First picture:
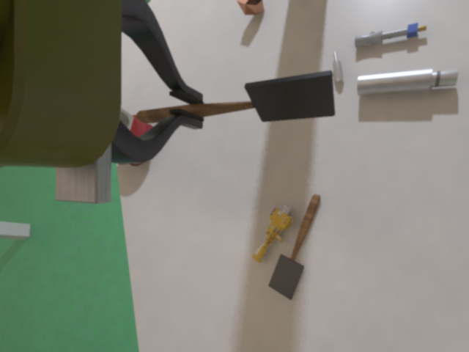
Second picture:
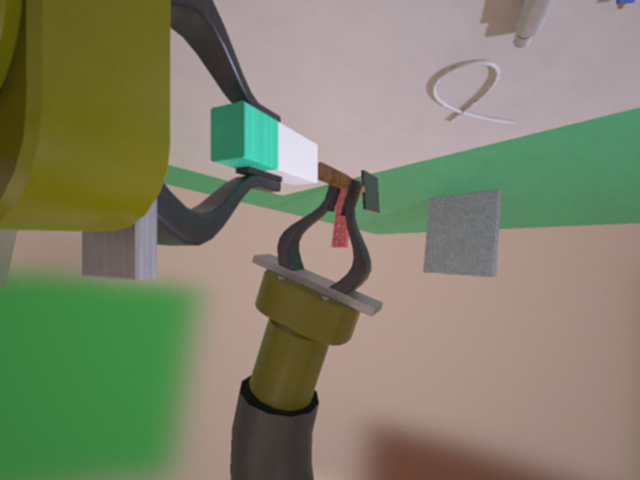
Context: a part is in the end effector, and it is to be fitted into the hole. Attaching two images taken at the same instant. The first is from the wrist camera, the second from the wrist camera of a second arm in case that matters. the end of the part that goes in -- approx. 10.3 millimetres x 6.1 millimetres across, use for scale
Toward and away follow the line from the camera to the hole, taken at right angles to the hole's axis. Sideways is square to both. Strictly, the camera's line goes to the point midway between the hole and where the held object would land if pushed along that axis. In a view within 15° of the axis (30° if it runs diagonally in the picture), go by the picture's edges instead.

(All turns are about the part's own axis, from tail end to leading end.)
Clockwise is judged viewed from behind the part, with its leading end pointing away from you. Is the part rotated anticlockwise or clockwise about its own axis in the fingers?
Clockwise
